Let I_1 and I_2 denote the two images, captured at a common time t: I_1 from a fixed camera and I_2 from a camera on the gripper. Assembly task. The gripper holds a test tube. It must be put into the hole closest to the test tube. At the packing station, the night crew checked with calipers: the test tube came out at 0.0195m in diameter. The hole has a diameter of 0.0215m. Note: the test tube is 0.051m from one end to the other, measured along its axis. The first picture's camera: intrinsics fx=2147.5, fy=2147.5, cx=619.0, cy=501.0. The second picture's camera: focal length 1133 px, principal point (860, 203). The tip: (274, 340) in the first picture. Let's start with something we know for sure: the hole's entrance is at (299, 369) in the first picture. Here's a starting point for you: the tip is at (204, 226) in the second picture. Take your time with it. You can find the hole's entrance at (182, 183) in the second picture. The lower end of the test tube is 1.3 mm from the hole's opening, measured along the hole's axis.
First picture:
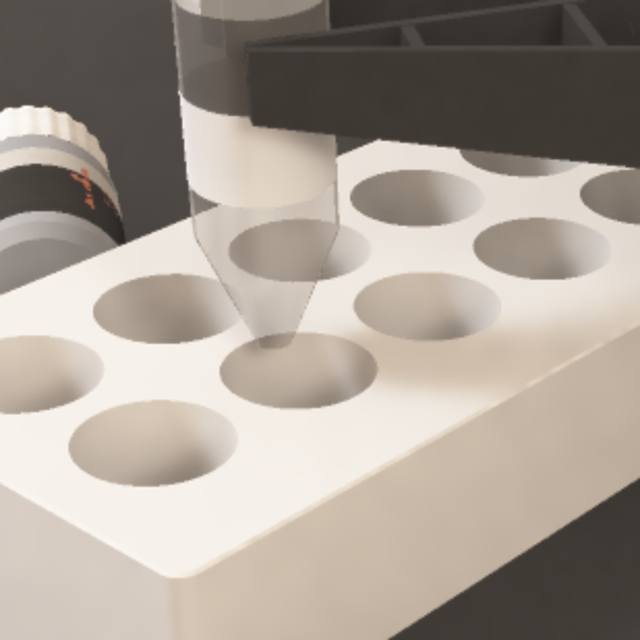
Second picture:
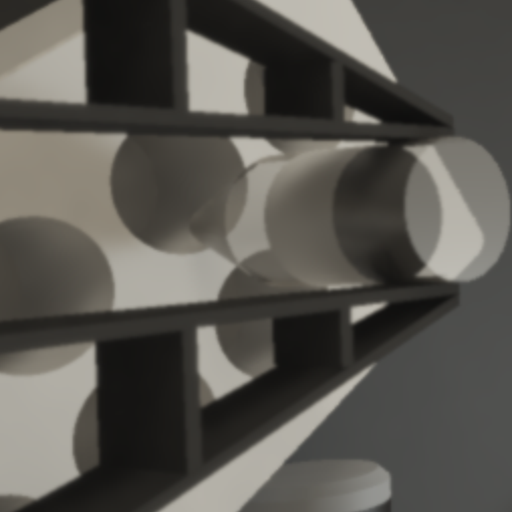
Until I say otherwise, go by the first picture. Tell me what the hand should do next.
Shift the test tube 3.2 mm right and 6.1 mm towards the camera. Then guide it straight in.
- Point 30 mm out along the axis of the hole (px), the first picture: (292, 167)
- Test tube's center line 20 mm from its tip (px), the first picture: (265, 210)
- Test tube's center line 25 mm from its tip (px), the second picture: (322, 218)
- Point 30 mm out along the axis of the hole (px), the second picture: (321, 176)
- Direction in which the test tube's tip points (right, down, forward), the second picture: [-0.91, 0.05, 0.40]
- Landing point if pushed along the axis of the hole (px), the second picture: (198, 226)
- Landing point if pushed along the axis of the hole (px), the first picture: (274, 348)

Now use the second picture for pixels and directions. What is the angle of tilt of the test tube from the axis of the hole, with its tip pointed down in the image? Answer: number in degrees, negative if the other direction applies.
+1
